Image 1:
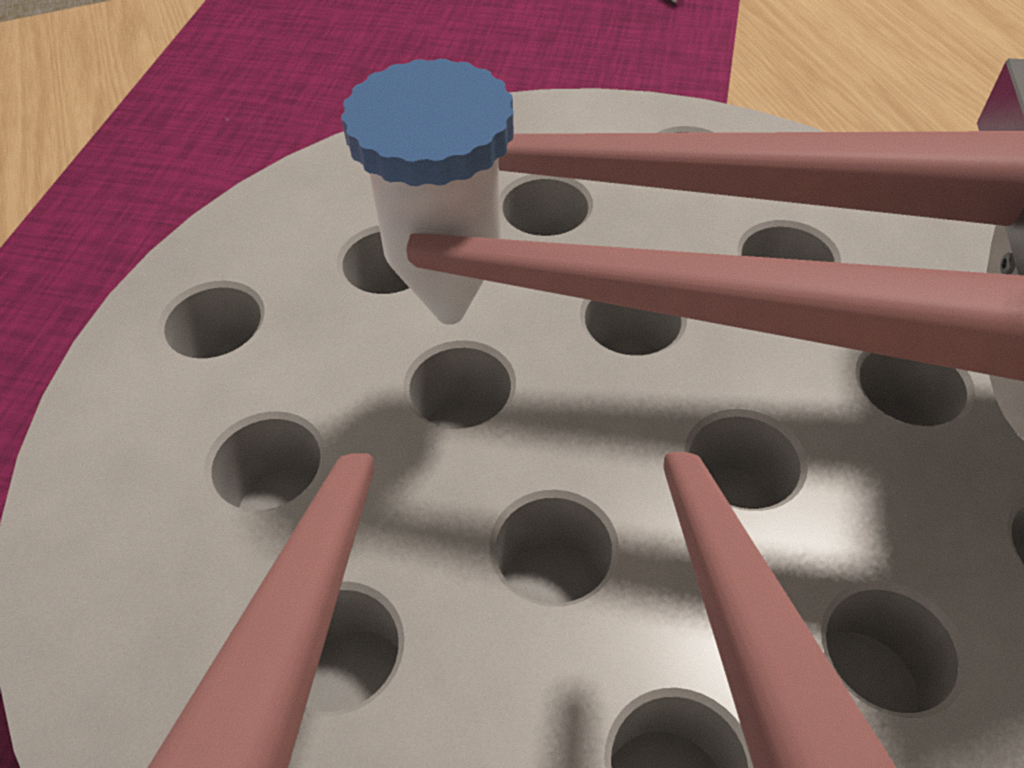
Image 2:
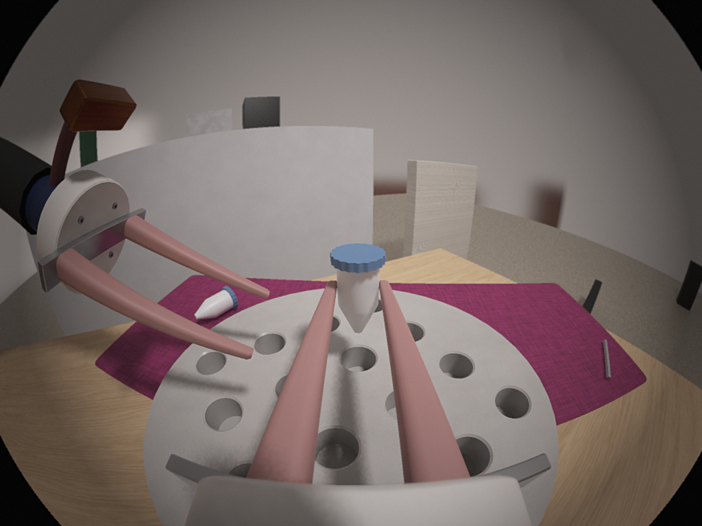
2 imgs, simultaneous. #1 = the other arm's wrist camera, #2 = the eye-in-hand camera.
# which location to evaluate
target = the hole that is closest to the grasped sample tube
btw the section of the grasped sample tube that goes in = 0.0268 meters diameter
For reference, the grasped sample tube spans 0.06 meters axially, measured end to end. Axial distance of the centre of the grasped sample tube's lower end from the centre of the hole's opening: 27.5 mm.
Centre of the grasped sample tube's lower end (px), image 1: [450, 314]
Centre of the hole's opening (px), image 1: [459, 383]
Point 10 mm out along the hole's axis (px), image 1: [457, 359]
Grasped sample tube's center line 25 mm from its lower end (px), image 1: [442, 239]
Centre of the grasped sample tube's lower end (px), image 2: [358, 330]
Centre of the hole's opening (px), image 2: [358, 357]
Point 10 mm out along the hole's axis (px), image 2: [358, 348]
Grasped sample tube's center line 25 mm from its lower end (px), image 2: [358, 301]
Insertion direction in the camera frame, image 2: [0.01, 0.92, 0.40]
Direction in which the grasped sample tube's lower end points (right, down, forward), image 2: [0.01, 0.92, 0.40]
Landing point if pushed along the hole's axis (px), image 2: [358, 356]
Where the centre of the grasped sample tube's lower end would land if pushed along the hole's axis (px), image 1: [457, 383]

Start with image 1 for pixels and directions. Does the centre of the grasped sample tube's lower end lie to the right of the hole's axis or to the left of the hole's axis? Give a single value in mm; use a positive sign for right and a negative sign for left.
-1
